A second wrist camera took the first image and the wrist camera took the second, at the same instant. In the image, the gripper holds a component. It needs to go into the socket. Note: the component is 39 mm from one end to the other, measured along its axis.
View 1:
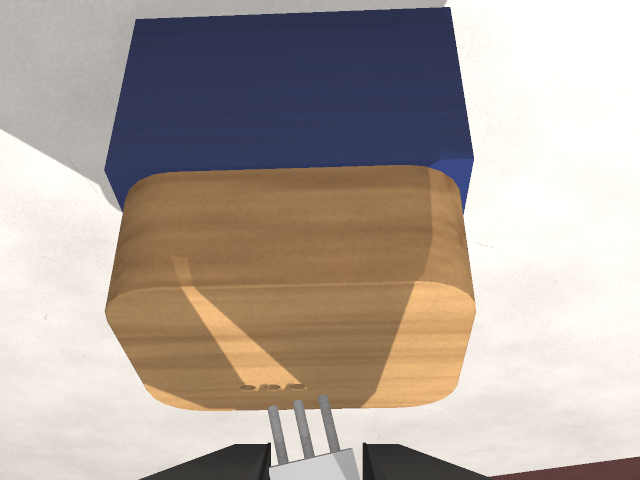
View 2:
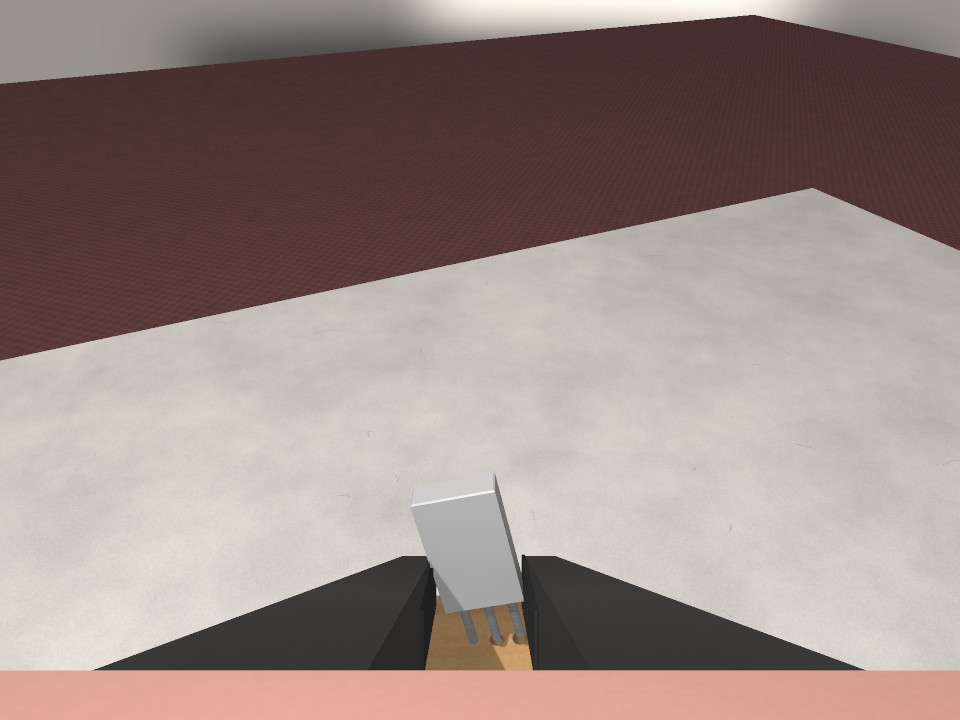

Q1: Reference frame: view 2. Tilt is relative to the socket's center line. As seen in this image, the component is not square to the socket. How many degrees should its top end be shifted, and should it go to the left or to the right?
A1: 13.5 degrees, to the right
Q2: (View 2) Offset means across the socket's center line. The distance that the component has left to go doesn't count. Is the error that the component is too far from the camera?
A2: No
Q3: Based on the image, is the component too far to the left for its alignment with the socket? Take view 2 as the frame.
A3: Yes
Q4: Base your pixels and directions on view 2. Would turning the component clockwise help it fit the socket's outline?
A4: No.
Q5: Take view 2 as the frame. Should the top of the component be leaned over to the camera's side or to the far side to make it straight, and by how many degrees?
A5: To the camera's side, 8.3 degrees.
